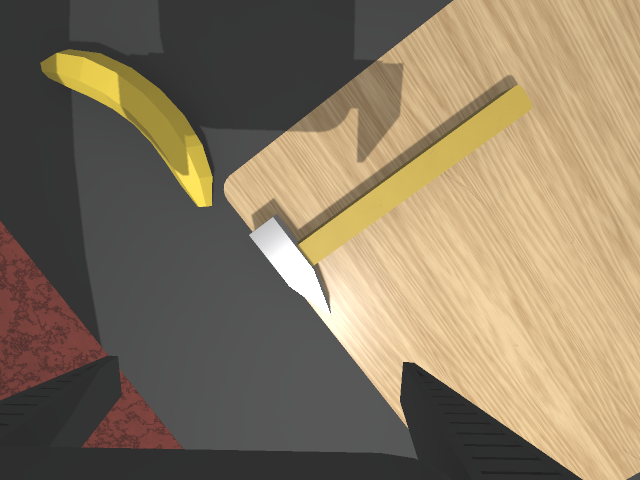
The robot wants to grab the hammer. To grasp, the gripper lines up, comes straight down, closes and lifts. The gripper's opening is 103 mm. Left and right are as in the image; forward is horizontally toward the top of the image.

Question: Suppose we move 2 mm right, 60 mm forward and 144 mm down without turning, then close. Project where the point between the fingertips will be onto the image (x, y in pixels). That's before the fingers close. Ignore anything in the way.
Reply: (294, 194)

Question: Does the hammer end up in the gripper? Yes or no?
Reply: No
